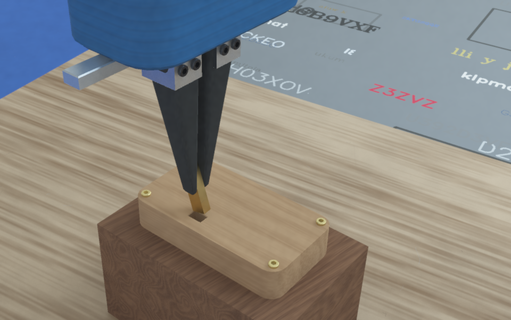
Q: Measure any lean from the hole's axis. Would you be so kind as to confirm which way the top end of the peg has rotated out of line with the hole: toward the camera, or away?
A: Away
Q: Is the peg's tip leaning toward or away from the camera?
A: It's leaning toward the camera.
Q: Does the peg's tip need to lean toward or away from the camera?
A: It needs to lean away from the camera.
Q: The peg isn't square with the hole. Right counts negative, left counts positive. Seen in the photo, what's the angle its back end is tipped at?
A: 13°
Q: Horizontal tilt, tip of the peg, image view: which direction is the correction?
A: Left
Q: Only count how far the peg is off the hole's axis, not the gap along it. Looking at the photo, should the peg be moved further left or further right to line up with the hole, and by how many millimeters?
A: Further left, 2 mm
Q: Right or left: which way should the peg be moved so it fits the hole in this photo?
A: left
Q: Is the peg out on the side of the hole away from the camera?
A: Yes
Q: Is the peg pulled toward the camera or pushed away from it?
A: pushed
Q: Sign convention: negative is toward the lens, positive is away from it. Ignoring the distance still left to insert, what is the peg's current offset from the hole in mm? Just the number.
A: 3
